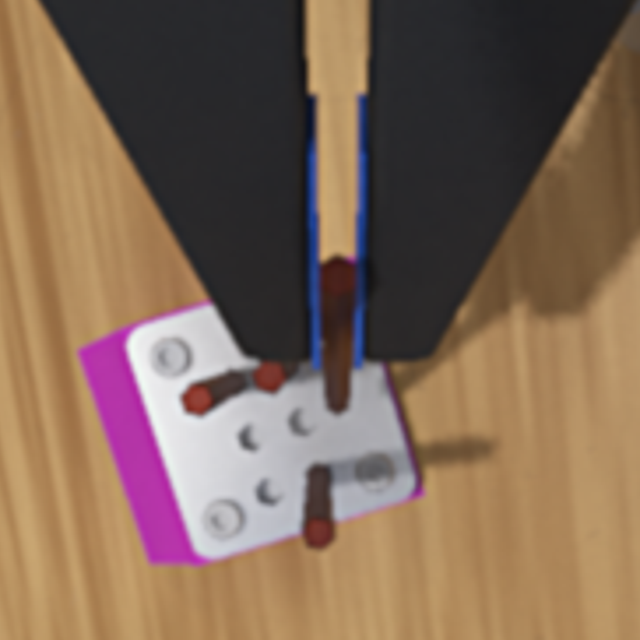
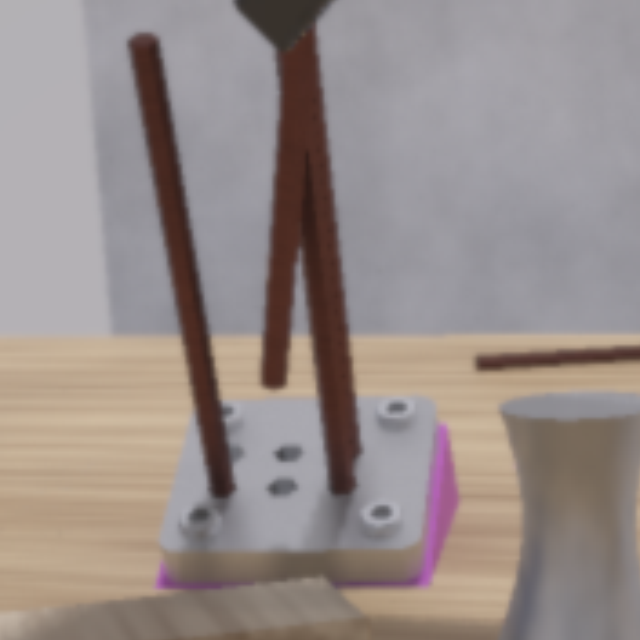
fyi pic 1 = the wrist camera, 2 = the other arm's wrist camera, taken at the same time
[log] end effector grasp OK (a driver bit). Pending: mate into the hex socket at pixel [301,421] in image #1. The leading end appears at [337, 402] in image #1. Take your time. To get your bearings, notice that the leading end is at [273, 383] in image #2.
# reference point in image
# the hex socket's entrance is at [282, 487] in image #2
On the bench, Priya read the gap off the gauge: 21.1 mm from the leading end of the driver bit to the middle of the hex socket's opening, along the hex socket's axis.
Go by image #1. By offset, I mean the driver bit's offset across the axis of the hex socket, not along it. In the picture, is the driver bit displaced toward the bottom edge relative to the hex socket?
No
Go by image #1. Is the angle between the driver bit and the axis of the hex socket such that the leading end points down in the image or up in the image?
Down
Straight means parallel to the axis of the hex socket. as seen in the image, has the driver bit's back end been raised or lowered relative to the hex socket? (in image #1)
it's been raised.
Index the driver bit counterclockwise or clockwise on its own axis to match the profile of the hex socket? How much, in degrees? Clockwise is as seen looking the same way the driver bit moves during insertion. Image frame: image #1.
Can't tell exactly from this view: somewhere between 11° clockwise and 21° counterclockwise. I'd look again from closer, or from another side.
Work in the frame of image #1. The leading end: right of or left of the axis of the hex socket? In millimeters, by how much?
5 mm right
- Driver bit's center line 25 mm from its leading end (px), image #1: [337, 368]
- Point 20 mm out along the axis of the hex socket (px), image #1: [300, 430]
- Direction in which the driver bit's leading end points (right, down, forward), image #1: [0.00, 0.02, 1.00]
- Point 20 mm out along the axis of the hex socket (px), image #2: [264, 364]
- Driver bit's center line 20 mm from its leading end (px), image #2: [283, 248]
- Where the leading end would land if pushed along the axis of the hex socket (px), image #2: [292, 514]
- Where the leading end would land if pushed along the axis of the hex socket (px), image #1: [335, 396]
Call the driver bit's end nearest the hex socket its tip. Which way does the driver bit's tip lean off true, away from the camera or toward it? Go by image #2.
Away
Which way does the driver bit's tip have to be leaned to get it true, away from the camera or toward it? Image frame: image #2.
Toward
